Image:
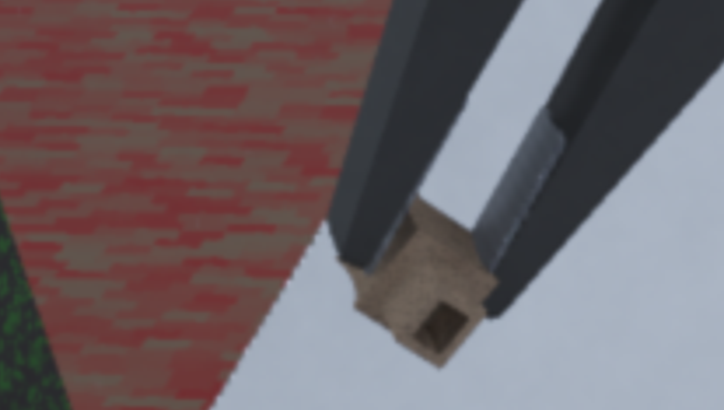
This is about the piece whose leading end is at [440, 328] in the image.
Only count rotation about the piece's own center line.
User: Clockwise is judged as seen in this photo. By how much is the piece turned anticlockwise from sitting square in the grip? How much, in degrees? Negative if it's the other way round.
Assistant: -11

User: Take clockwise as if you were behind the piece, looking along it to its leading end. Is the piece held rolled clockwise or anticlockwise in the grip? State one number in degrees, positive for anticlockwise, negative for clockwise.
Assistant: 11

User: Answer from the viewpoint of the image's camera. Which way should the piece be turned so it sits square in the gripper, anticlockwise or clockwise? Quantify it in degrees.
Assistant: anticlockwise, 11 degrees

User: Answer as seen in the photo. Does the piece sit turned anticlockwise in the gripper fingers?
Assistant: no
